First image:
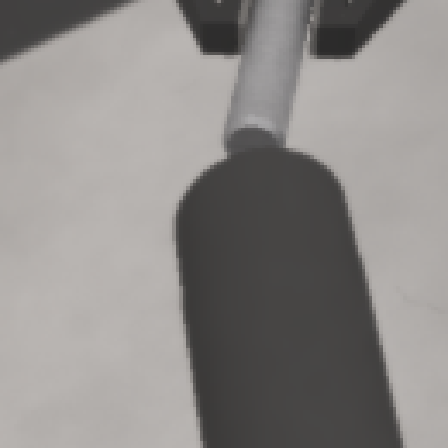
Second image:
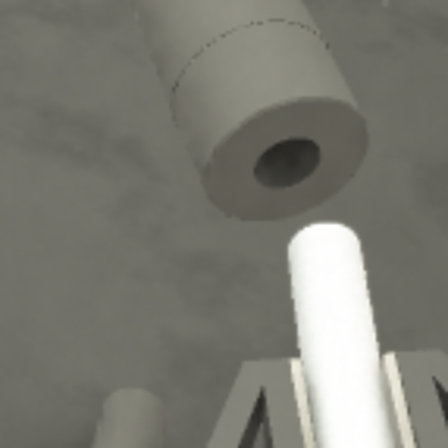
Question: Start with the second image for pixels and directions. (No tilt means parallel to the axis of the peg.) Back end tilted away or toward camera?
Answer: toward

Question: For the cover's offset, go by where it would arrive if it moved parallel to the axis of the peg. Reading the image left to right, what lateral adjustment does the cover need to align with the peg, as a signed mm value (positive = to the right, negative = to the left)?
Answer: +2.2 mm

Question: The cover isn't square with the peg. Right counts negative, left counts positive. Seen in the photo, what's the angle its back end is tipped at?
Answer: 13°
